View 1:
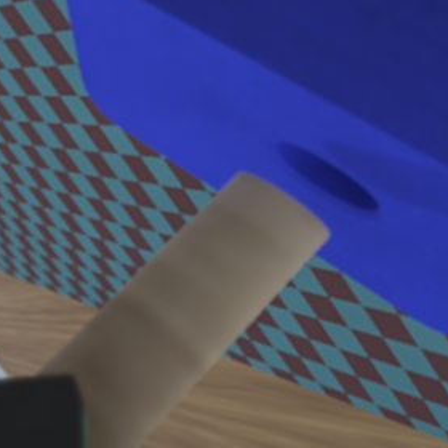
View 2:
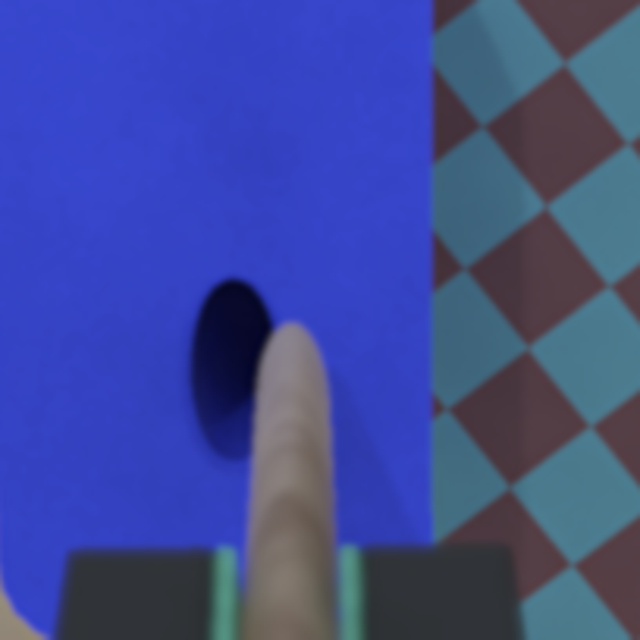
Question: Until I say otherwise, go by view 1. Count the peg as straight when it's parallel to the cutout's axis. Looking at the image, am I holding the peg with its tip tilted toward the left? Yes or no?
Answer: No

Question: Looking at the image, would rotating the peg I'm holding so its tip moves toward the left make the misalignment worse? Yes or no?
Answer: No

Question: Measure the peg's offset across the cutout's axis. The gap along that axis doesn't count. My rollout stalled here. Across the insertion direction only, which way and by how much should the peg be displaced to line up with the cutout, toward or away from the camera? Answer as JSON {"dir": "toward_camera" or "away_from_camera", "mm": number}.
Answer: {"dir": "away_from_camera", "mm": 4.3}

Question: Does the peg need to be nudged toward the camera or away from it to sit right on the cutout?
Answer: Away from it
